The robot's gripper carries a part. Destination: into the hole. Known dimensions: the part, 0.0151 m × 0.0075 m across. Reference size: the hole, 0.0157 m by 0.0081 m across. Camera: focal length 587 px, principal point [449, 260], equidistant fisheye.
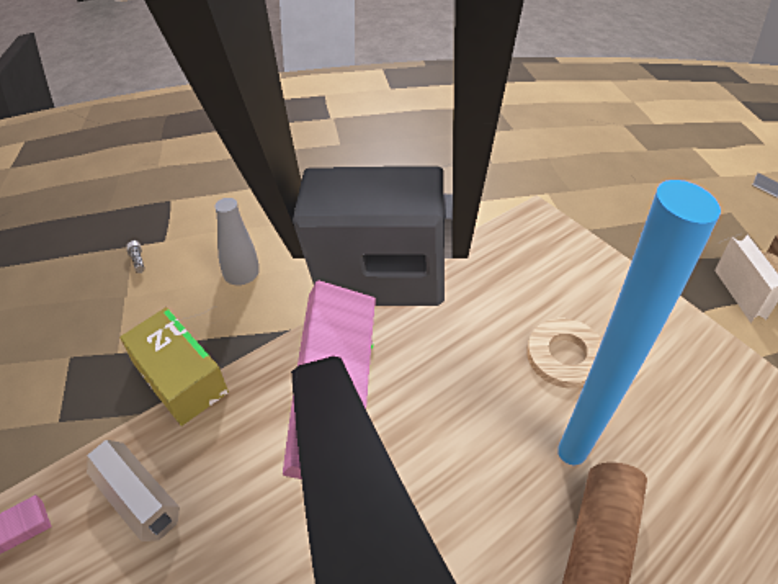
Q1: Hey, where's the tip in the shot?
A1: [341, 297]
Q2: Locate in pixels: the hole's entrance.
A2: [394, 265]
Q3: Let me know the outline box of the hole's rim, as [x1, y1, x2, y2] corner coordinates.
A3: [362, 256, 426, 275]
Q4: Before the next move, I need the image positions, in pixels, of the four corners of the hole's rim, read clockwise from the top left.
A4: [362, 256], [425, 256], [426, 275], [365, 275]
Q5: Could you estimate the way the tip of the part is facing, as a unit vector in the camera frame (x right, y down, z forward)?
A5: [0.00, -0.77, 0.63]
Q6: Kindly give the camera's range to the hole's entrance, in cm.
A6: 14.8 cm
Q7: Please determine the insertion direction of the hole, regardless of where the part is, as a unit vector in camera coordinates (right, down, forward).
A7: [0.00, -0.80, 0.60]
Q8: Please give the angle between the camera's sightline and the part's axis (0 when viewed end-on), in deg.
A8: 55 degrees
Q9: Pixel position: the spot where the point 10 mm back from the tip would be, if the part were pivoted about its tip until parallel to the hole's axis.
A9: [337, 333]
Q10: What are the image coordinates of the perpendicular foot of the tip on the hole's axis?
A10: [392, 301]
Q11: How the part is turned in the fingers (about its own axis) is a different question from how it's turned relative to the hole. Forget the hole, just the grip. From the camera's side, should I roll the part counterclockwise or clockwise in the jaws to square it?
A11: counterclockwise
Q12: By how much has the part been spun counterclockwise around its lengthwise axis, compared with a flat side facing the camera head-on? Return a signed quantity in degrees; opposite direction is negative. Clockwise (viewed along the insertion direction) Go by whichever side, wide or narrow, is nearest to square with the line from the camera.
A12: -15
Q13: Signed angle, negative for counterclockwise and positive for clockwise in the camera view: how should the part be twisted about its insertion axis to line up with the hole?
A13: -28°
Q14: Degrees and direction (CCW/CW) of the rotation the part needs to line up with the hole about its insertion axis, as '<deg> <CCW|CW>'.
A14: 28 CCW
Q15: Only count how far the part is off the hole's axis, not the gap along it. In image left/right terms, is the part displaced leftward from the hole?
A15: Yes
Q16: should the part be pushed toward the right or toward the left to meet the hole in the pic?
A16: toward the right
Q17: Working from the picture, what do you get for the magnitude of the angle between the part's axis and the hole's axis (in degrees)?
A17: 3 degrees
